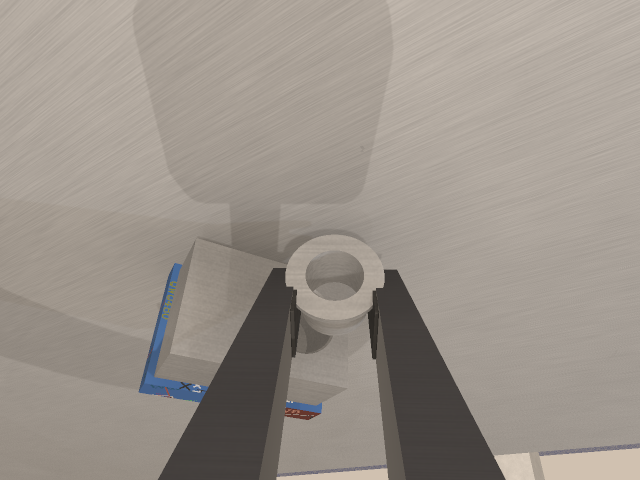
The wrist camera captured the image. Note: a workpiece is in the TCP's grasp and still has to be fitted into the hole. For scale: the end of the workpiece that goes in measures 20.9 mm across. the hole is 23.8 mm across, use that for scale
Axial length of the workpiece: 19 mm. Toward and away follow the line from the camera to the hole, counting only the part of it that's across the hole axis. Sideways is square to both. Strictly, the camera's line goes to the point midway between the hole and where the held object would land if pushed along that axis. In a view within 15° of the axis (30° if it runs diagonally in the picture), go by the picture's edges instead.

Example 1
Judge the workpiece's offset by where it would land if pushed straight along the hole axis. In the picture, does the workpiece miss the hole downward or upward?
It misses downward in the picture.

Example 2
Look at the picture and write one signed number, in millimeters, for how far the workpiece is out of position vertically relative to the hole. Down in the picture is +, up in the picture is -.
+3.9 mm

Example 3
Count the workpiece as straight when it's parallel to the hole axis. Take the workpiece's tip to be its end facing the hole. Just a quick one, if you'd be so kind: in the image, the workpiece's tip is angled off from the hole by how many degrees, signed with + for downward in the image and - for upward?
+21°

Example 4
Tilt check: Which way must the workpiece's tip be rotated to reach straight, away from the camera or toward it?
The tip must be rotated 20° toward the camera.

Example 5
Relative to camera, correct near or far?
Near
